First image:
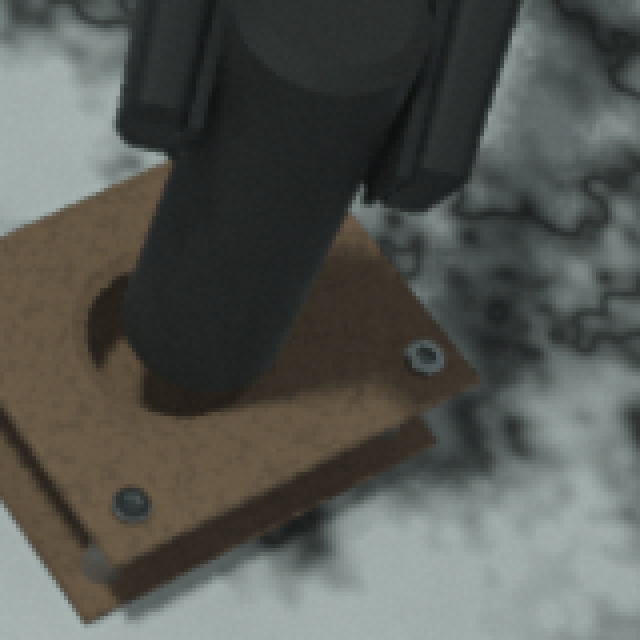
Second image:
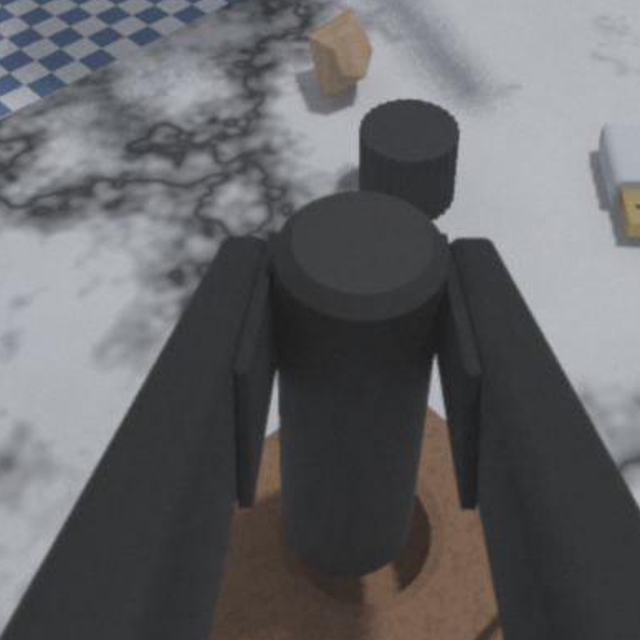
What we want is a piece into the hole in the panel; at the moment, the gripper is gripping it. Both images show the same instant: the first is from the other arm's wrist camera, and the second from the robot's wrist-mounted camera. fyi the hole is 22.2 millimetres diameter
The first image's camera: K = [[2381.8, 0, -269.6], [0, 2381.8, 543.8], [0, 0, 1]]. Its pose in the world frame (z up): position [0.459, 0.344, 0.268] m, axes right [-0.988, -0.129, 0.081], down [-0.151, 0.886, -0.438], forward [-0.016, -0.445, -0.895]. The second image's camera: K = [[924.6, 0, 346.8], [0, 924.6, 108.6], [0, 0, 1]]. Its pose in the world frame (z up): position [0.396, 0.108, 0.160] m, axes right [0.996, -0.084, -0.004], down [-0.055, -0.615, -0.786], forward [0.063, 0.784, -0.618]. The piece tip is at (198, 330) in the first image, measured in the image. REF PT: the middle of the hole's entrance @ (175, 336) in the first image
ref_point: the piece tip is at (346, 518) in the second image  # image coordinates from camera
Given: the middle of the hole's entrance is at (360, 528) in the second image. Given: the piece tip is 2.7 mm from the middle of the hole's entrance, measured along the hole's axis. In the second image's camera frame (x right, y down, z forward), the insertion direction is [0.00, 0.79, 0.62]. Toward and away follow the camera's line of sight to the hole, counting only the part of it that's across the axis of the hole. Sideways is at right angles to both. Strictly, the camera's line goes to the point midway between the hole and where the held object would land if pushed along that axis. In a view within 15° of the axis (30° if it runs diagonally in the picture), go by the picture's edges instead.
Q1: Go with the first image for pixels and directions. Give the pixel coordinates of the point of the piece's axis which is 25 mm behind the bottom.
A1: (247, 214)

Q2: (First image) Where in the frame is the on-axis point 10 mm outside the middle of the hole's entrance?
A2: (195, 293)

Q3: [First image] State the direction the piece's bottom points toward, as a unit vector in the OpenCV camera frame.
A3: [-0.05, 0.45, 0.89]

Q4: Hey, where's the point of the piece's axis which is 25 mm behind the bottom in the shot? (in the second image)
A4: (351, 426)

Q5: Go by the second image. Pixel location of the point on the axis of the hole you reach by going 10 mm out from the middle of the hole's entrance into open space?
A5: (361, 494)

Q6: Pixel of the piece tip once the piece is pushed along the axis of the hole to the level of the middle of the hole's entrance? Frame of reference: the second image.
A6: (346, 527)

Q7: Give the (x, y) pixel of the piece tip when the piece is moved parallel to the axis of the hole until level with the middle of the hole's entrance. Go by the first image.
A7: (193, 341)

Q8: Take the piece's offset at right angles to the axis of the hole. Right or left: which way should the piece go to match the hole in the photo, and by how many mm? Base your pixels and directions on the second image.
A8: Right, 2.3 mm

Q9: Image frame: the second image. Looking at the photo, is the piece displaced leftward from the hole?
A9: Yes

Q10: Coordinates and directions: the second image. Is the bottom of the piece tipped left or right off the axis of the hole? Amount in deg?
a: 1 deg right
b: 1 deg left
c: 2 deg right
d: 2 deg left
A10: d
